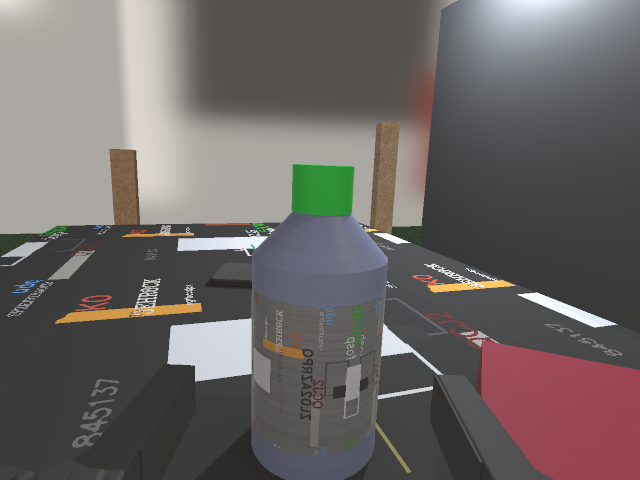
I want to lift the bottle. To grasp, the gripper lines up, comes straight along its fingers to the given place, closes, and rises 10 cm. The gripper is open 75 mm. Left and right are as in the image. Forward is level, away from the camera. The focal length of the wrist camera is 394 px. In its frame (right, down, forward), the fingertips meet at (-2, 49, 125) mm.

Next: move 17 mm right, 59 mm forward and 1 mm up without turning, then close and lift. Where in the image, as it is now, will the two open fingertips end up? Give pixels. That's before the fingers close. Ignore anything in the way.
(272, 315) and (433, 321)

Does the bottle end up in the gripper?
No

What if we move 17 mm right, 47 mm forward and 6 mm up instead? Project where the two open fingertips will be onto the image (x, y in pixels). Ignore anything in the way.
(268, 316) and (442, 322)

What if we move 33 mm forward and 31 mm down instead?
(222, 409) and (402, 416)
